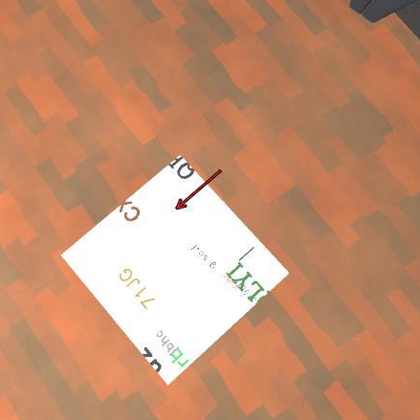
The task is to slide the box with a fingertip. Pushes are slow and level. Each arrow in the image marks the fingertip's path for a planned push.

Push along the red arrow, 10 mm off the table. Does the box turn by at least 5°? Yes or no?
Yes
